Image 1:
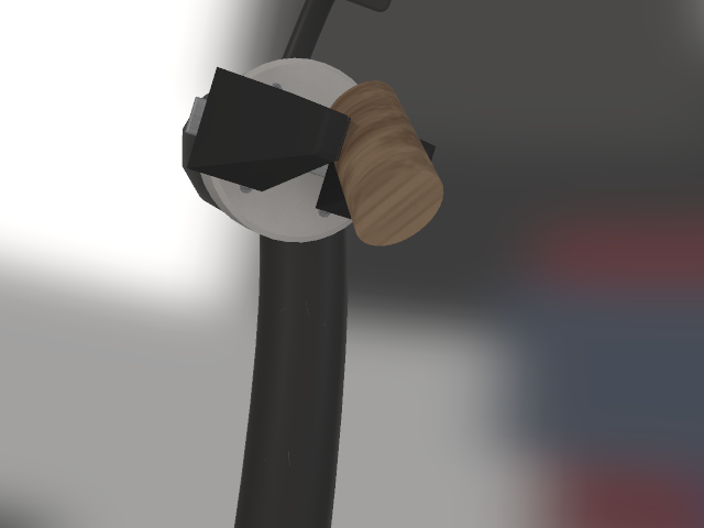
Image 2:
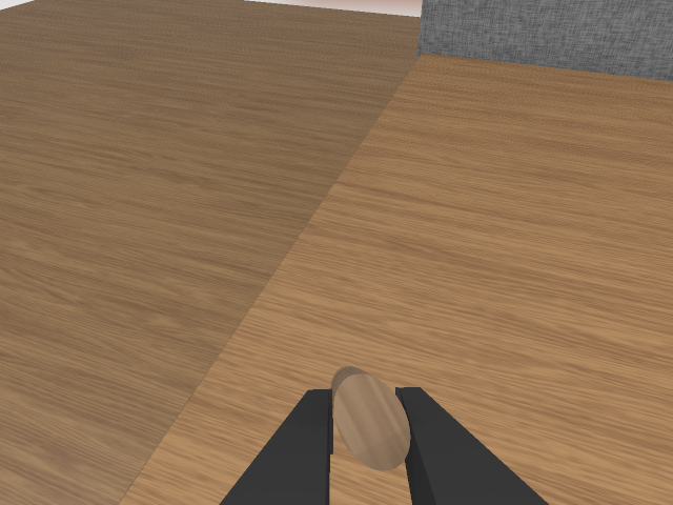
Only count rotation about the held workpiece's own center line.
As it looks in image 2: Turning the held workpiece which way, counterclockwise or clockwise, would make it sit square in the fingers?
clockwise
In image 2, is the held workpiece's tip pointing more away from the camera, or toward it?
away
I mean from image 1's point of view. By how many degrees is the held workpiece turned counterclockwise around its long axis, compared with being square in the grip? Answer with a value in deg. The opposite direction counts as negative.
-27
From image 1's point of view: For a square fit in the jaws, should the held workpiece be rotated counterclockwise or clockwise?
counterclockwise
